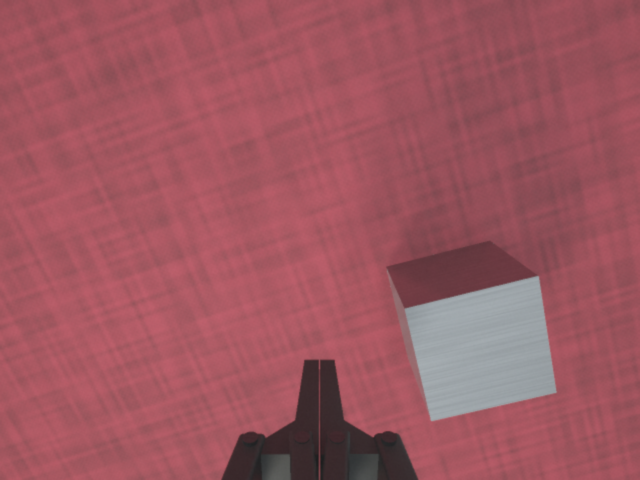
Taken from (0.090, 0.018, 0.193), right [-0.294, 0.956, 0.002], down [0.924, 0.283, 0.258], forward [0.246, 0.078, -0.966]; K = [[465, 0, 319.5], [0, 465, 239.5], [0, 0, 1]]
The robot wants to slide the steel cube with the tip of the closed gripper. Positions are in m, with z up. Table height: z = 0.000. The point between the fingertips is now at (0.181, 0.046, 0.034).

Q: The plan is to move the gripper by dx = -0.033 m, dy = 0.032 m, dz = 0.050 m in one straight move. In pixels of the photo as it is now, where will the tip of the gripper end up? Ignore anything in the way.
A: (472, 400)

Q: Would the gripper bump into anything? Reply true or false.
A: false
